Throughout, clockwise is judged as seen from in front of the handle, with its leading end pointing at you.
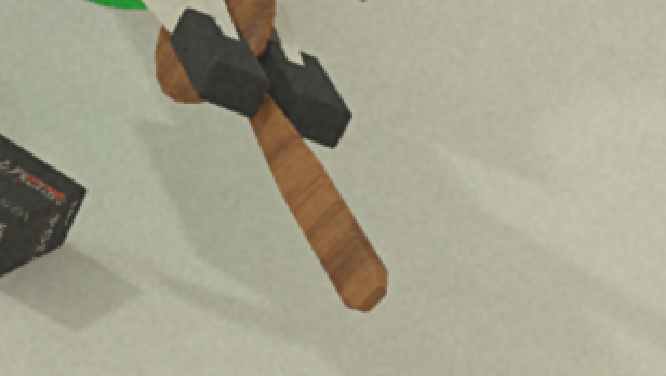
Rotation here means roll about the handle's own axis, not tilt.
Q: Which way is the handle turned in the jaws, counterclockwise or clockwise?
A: Clockwise

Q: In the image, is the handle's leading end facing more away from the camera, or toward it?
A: Toward

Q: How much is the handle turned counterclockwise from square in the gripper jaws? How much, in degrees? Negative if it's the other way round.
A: -20
